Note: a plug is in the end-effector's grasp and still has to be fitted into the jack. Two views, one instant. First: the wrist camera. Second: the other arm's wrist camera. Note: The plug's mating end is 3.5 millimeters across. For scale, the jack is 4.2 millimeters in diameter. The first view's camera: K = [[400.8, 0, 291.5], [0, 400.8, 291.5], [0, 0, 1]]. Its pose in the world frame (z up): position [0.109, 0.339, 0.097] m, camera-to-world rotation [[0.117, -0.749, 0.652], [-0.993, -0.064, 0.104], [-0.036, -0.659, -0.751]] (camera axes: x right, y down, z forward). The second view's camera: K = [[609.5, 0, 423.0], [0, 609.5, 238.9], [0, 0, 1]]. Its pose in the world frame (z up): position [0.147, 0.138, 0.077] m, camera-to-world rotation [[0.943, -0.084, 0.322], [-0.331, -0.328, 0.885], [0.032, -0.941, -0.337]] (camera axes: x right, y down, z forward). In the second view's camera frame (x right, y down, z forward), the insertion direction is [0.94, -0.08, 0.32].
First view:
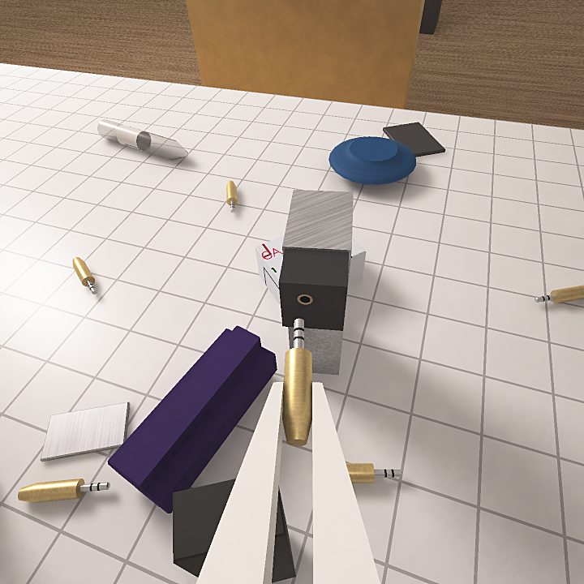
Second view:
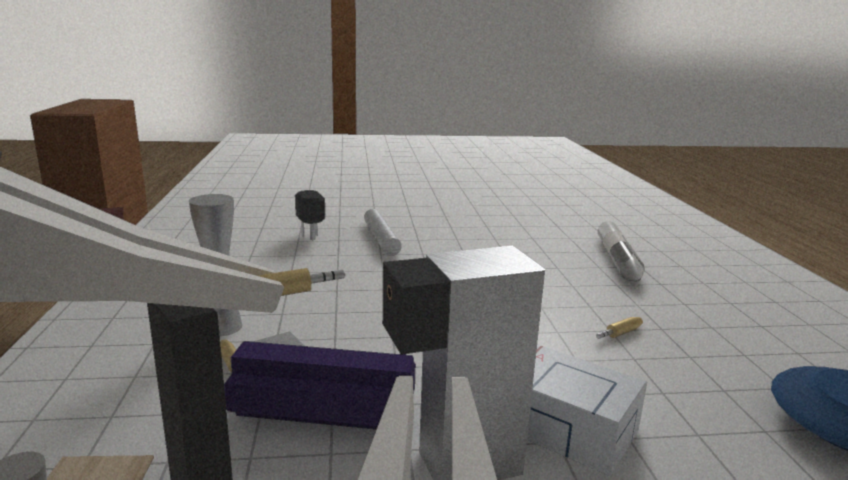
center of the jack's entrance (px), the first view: (305, 299)
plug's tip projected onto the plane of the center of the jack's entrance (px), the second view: (389, 269)
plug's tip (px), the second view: (344, 273)
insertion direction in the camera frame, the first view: [0.12, -0.75, 0.65]

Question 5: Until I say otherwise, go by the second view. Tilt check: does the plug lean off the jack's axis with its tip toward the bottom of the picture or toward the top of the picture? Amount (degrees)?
up, 3 degrees
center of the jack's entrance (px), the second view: (389, 292)
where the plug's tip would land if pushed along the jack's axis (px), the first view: (304, 282)

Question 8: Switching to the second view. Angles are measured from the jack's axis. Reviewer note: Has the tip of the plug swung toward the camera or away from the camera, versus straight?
The tip has swung 4° away from the camera.

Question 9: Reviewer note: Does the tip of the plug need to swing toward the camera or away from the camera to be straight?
The tip needs to swing 4° toward the camera.
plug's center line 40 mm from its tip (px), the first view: (296, 433)

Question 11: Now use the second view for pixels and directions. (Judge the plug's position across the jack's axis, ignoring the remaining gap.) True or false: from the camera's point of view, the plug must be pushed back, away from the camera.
True

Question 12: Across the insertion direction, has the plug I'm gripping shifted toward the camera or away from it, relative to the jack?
It has shifted toward the camera.
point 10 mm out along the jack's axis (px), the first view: (302, 319)
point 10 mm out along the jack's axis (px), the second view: (365, 295)
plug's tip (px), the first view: (299, 320)
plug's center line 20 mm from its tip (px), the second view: (292, 282)

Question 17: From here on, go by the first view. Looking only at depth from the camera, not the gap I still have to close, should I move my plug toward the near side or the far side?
Toward the far side.

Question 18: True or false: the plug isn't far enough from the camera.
True

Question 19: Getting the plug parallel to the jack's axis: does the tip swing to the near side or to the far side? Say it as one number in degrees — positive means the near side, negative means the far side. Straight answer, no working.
-1
